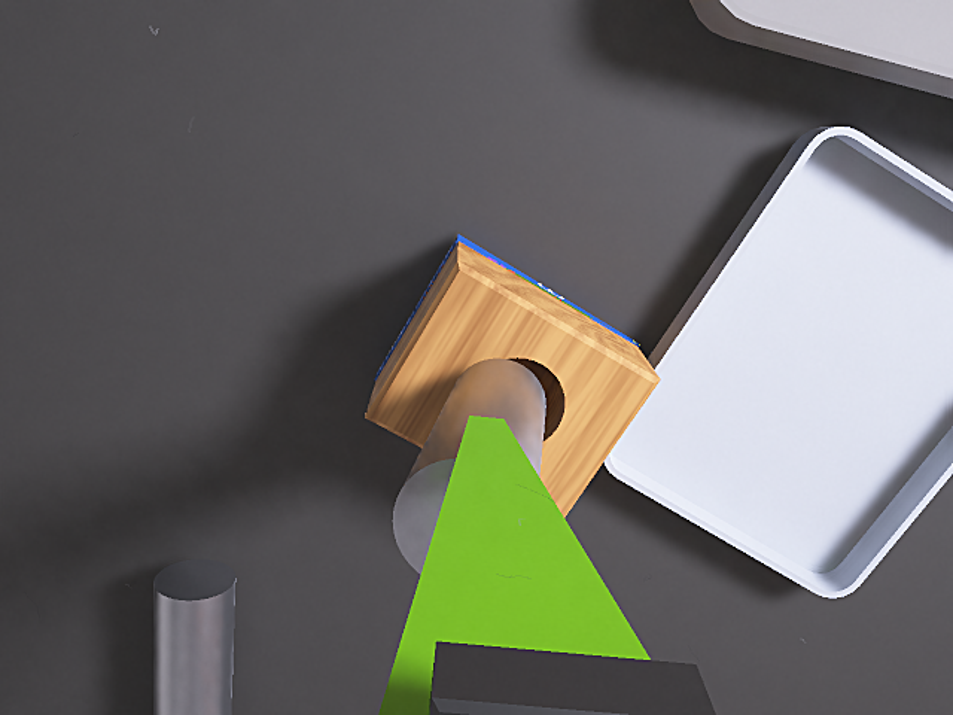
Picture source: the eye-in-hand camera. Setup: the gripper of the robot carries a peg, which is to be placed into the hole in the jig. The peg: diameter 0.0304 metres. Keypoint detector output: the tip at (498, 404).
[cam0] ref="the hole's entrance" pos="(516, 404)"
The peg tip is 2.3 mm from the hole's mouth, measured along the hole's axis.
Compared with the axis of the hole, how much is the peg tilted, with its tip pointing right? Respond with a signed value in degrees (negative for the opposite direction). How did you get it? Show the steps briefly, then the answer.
Tip at (498, 404)
10 mm back along its center line: (495, 414)
If it were straight, that would be at (499, 416)
The difference has a component of 3.8 px left
At about 3.28 px/mm, that's 3.8 / 3.28 = 1.2 mm
Its back end leans asin(1.2 / 10) = 7° that way, so its tip points right
Answer: 7
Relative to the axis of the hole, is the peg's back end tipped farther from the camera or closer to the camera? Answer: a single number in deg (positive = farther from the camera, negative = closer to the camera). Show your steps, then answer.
Tip at (498, 404)
10 mm back along its center line: (495, 414)
If it were straight, that would be at (499, 416)
The difference has a component of 2.4 px closer to the camera
At about 3.06 px/mm, that's 2.4 / 3.06 = 0.8 mm
Its back end leans asin(0.8 / 10) = 5° that way, so its tip points farther from the camera
Answer: -5
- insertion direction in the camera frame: [-0.01, -0.30, 0.95]
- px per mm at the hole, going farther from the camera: 2.9
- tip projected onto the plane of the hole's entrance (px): (497, 402)
